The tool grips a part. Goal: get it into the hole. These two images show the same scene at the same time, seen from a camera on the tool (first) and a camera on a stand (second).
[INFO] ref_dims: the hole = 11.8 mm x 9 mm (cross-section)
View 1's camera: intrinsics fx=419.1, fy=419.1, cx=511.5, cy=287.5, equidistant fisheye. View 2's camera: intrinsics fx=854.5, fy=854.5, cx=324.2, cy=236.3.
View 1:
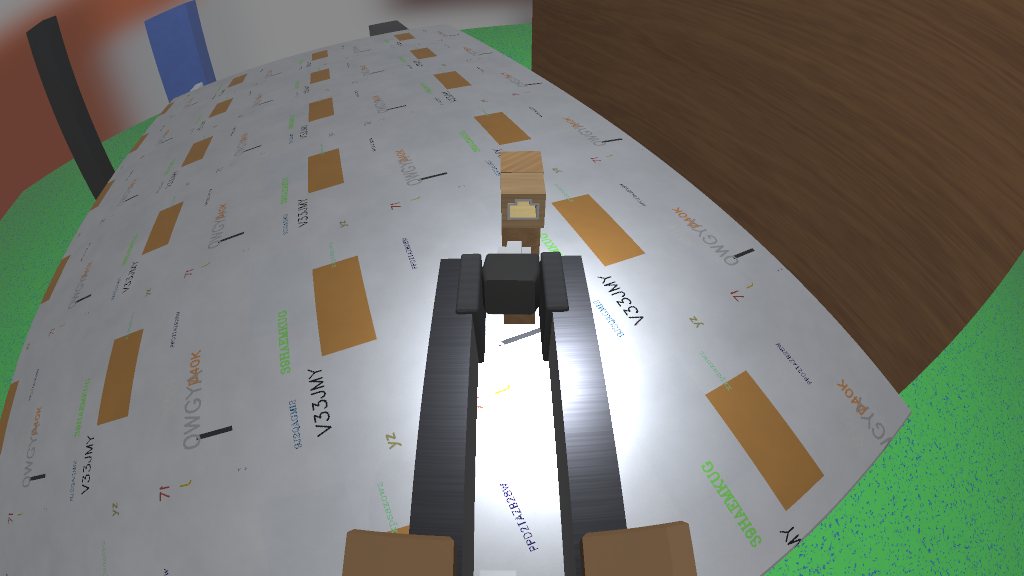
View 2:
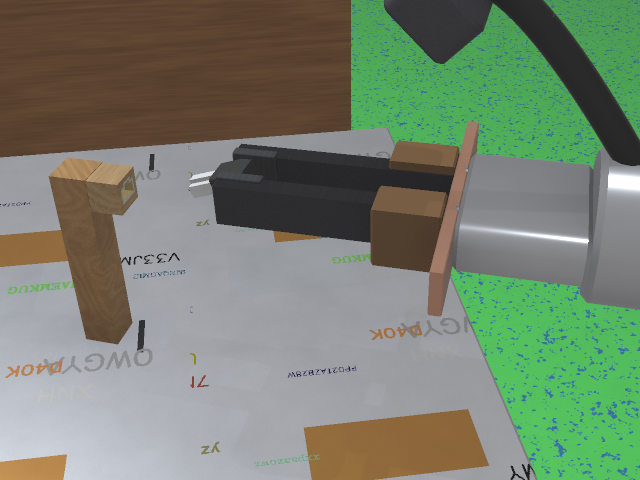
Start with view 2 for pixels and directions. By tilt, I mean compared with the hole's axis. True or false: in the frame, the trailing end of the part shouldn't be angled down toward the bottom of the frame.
False
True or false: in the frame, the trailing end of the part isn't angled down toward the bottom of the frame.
True
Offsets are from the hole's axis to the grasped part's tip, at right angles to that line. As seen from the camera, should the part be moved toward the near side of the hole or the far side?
far
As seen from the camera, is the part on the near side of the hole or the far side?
near
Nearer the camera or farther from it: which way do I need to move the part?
Farther from it.
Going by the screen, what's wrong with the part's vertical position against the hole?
It's high
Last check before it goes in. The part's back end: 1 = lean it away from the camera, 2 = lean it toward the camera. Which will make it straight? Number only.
1
